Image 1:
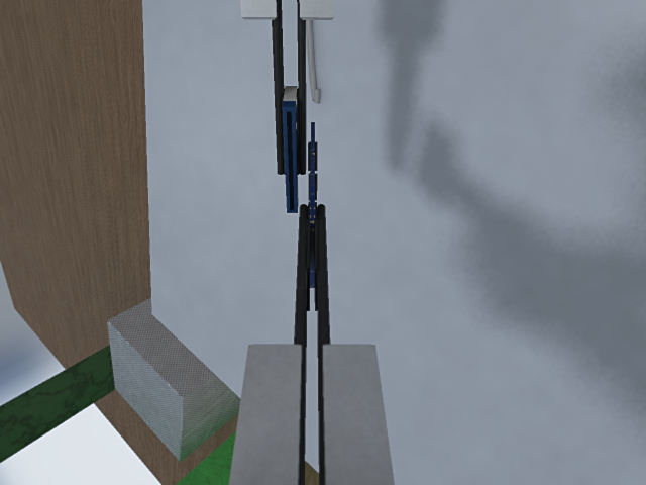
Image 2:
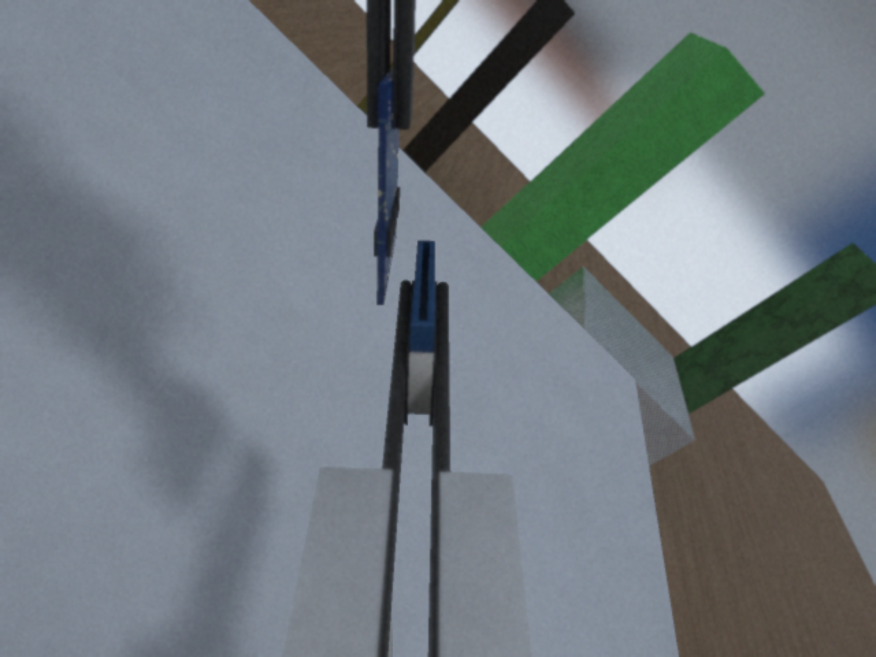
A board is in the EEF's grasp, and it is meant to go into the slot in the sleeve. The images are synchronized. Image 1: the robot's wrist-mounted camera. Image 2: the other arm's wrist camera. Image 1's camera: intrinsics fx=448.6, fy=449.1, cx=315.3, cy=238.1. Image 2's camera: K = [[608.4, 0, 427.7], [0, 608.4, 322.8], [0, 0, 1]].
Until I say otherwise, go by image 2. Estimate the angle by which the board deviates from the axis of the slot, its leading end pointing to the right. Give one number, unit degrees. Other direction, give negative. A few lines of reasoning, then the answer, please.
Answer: Leading end at (387, 265)
30 mm back along its center line: (390, 144)
If it were straight, that would be at (389, 145)
The difference has a component of 0.6 px to the right
At about 4.36 px/mm, that's 0.6 / 4.36 = 0.1 mm
Its rear end leans asin(0.1 / 30) = 0° that way
Answer: 0
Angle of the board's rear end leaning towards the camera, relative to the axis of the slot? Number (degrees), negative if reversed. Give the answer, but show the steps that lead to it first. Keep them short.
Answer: If it were straight, the board would be seen about 67° from end-on
It's seen about 68° from end-on
Its rear end leans 68 - 67 = 1° further from the camera, so its leading end points nearer to the camera
Answer: -1
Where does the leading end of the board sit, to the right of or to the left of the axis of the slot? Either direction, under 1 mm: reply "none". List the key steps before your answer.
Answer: Leading end at (387, 265), slot at (424, 275)
Gap along the axis ≈ 0.7 mm
Pushed straight in, it lands at (387, 268)
Its miss has a component of 37.2 px to the left
Scale that way ≈ 3.99 px/mm
Offset = 37.2 / 3.99 = 9.3 mm
Answer: left
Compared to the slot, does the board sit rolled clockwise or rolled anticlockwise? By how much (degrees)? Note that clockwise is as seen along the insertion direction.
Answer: 0°
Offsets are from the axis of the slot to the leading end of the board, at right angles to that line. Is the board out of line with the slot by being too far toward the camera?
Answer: No
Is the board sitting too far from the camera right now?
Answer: Yes
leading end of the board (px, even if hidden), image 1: (312, 173)
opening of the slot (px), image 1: (290, 164)
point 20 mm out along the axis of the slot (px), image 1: (288, 190)
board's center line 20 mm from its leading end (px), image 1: (312, 200)
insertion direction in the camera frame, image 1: [0.00, -0.62, 0.78]
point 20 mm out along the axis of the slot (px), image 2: (428, 197)
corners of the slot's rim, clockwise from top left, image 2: (423, 241), (429, 242), (427, 320), (418, 320)
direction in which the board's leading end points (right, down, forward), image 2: [-0.05, 0.89, 0.45]
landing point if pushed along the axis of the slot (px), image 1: (312, 172)
